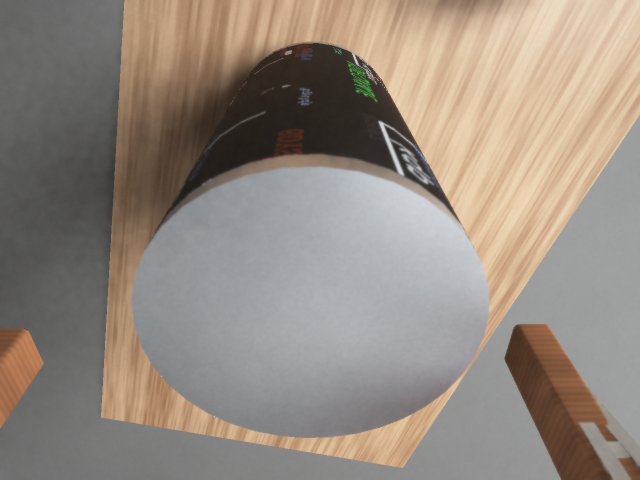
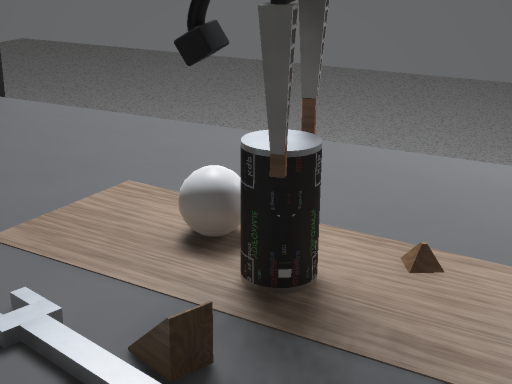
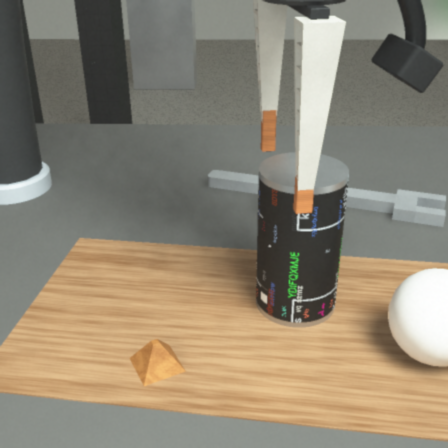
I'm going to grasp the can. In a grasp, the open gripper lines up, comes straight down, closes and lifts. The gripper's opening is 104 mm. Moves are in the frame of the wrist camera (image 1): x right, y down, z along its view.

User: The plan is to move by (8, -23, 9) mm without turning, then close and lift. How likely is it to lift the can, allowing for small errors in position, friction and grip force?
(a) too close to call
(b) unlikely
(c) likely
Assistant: c

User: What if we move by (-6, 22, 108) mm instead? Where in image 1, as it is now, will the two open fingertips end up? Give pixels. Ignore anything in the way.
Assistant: (172, 339) and (397, 337)

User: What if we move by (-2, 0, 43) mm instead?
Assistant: (116, 313) and (444, 310)

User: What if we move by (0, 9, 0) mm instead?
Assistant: (37, 387) and (508, 382)
